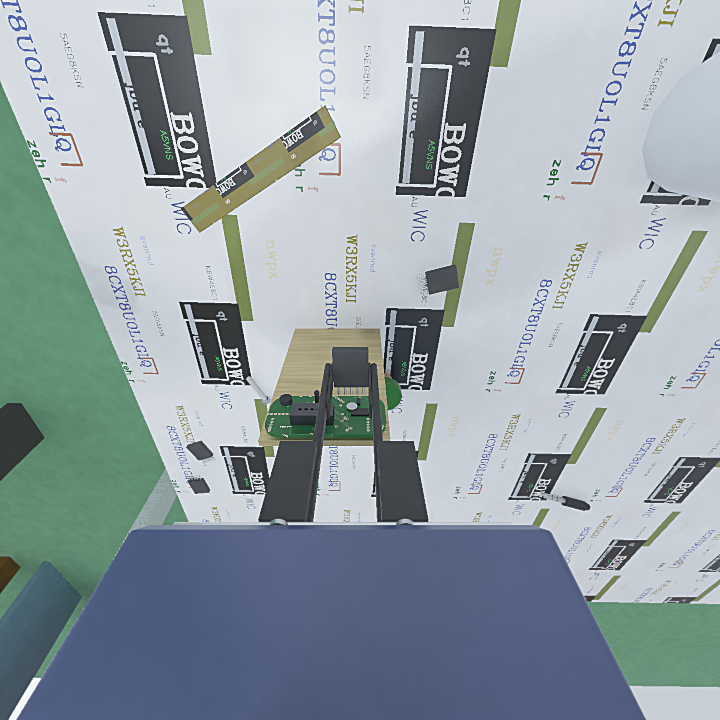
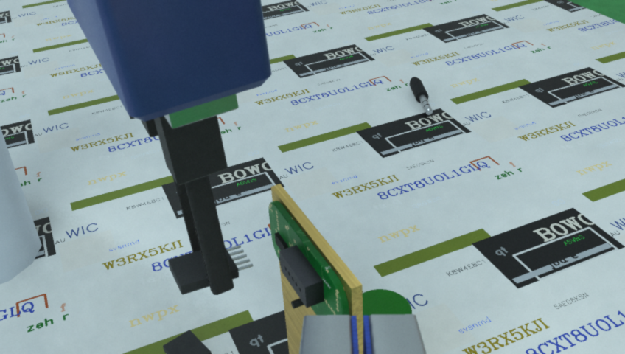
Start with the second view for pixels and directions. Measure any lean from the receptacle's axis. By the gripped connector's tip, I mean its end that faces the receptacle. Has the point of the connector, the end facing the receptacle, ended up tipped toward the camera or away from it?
Away from it
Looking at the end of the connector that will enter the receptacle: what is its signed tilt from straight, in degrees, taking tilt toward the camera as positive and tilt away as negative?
-2.3°
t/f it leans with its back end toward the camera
true
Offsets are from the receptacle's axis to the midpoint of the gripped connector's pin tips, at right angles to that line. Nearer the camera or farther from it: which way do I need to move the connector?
Nearer the camera.
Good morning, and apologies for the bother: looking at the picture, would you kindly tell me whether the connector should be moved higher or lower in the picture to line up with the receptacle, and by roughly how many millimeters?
Lower, by 15.3 mm
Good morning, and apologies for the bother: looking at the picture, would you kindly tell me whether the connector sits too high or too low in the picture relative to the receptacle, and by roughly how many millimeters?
Too high, by 15.3 mm
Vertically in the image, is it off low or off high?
High
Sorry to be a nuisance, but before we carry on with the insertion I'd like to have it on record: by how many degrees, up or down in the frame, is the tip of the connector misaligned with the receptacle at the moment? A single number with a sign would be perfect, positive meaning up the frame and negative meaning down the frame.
-2.4°
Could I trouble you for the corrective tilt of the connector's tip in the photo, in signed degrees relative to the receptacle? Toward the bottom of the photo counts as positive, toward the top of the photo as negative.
-2.4°
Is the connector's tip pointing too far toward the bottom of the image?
Yes
